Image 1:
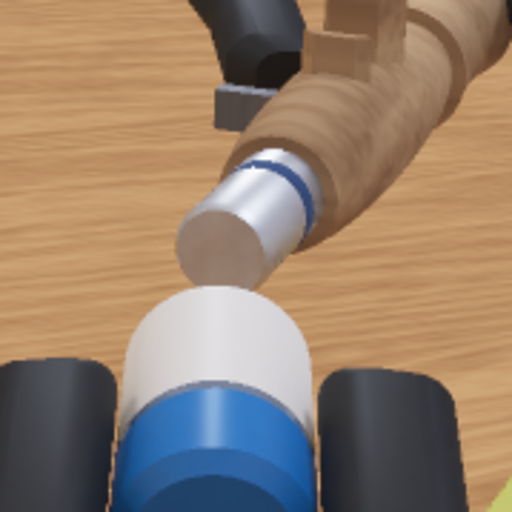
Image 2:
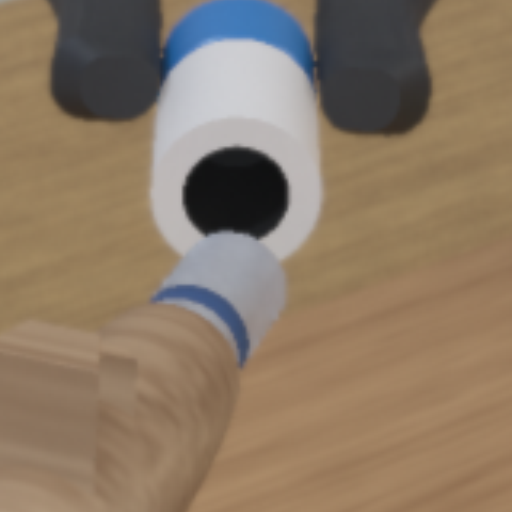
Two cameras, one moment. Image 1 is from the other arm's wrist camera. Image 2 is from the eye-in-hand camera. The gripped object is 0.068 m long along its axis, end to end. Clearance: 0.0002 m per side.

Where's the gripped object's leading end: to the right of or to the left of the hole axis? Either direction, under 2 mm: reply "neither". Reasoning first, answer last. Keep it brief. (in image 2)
Tip at (237, 278), hole at (235, 196)
Gap along the axis ≈ 16.1 mm
Pushed straight in, it lands at (238, 173)
Its miss has a component of 2.0 px to the right
Scale that way ≈ 14.75 px/mm
Offset = 2.0 / 14.75 = 0.1 mm
Answer: neither

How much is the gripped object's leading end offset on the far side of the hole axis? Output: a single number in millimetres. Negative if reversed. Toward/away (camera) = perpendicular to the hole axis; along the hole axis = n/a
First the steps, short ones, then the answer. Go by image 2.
Image 2: tip at (237, 278), hole at (235, 196)
Image 1: tip at (220, 253), hole at (217, 372)
Let g be the gap along the axis, d the offset away from image 2's camera, and s the offset to the right in image 2
s ≈ 0.1 mm
In image 2 it looks 5.2 mm out along the axis: 0.41 g + 0.91 d = 5.2
In image 1 it looks 8.0 mm out along the axis: 0.4 g - 0.91 d + 0.07 s = 8.0
Solving: g = 16.3 mm, d = -1.6 mm
Answer: -1.6

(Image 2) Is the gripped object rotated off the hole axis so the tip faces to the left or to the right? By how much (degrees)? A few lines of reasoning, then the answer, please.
Tip at (237, 278)
20 mm back along its center line: (129, 423)
If it were straight, that would be at (236, 432)
The difference has a component of 107.1 px to the left
At about 17.46 px/mm, that's 107.1 / 17.46 = 6.1 mm
Its tail end leans asin(6.1 / 20) = 18° that way, so its tip points to the right
Answer: 18° right
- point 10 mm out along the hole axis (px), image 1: (219, 310)
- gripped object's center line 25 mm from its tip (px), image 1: (322, 150)
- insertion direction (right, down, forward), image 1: [0.00, 0.38, -0.92]
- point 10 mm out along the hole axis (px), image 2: (235, 259)
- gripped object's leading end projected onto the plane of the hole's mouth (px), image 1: (218, 347)
